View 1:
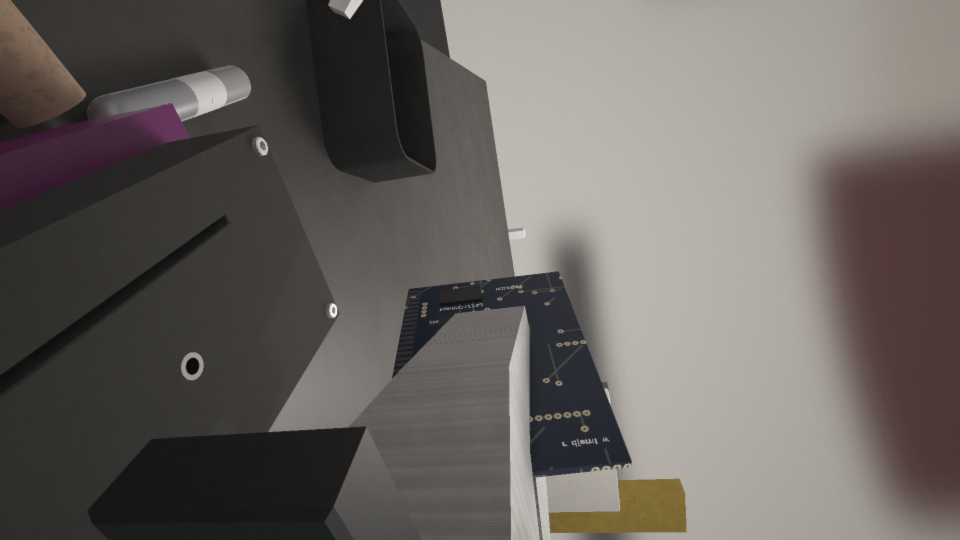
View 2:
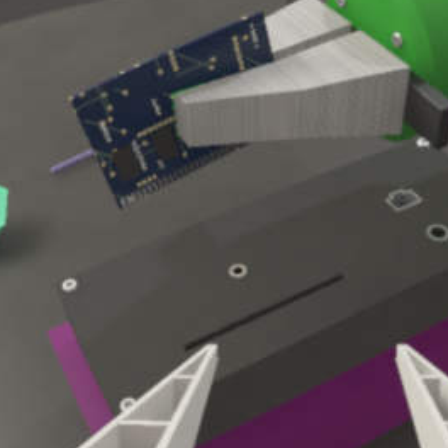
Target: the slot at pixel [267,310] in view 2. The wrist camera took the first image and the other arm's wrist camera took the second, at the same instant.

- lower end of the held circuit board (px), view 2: x=205, y=164
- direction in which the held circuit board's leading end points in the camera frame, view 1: [-0.99, 0.12, 0.02]
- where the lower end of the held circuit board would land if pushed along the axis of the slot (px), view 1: x=219, y=378
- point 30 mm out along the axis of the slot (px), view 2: x=263, y=251
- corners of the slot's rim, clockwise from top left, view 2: x=184, y=345, x=341, y=273, x=345, y=277, x=187, y=350
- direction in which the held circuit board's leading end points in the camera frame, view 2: [0.16, 0.62, 0.77]
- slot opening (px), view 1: x=137, y=284
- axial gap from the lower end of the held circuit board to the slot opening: 47.8 mm
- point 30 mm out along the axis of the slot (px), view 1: x=262, y=269
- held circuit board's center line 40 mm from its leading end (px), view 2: x=172, y=65
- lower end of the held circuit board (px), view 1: x=395, y=364
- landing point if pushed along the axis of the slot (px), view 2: x=218, y=261
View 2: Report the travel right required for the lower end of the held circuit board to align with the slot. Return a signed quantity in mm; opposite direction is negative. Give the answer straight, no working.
16.4
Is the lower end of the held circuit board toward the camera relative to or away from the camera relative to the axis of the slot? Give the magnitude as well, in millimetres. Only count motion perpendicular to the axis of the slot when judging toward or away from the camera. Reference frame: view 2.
away, 27.4 mm
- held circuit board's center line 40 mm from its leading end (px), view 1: x=563, y=345
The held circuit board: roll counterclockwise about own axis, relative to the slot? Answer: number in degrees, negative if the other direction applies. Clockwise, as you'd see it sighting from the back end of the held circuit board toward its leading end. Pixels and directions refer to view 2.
-1
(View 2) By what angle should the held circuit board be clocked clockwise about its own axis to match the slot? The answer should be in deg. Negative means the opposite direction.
-1
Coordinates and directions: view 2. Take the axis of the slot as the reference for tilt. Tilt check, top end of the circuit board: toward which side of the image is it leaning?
Left
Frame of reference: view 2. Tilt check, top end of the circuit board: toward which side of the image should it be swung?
Right
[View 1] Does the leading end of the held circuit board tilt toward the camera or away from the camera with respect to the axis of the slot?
toward
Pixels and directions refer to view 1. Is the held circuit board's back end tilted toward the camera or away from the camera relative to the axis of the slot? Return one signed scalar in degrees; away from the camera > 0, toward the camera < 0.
9
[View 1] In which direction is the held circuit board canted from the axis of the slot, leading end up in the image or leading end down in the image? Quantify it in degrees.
down, 1°
